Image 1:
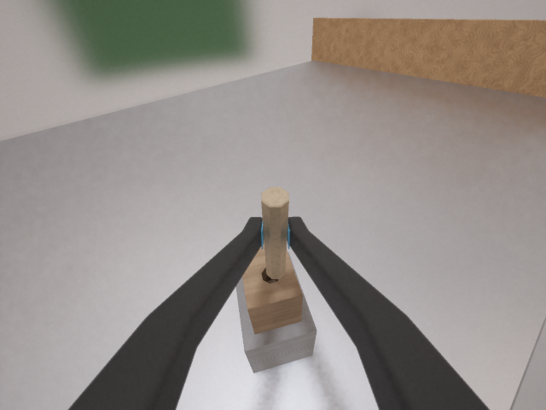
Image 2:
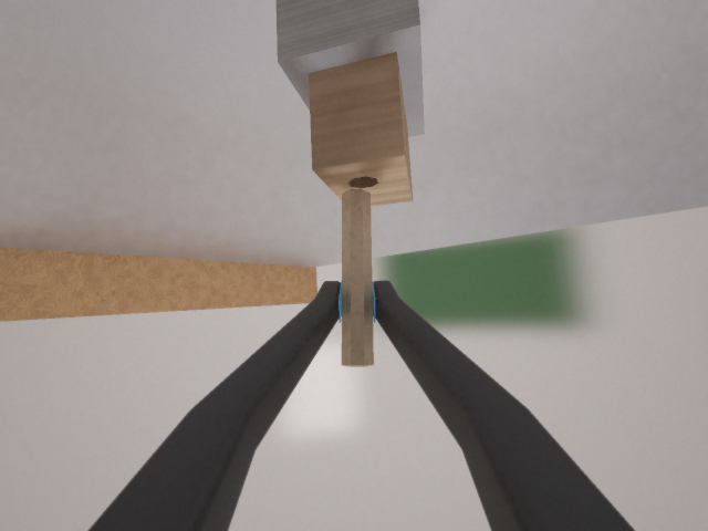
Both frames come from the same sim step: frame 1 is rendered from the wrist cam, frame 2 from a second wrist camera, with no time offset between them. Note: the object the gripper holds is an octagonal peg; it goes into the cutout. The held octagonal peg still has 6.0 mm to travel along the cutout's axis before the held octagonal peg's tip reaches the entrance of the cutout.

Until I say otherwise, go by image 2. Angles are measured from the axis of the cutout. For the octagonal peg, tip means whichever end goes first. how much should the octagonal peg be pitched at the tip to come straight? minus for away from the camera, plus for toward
+6°
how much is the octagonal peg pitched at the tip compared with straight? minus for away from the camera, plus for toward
-6°
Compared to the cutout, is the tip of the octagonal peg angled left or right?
Right.
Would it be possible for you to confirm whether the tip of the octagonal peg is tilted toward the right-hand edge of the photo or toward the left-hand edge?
It is tilted toward the right-hand edge.
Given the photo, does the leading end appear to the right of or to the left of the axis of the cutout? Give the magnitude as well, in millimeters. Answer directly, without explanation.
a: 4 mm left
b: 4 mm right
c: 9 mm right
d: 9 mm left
a
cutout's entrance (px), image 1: (271, 274)
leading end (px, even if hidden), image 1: (275, 270)
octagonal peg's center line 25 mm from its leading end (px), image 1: (275, 251)
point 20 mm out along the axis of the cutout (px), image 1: (269, 257)
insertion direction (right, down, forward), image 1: [0.06, 0.74, 0.67]
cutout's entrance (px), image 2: (363, 182)
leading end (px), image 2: (356, 195)
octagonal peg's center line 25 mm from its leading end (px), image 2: (356, 248)
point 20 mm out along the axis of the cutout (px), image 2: (365, 225)
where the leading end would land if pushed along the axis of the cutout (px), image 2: (355, 182)
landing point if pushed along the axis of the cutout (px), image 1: (276, 275)
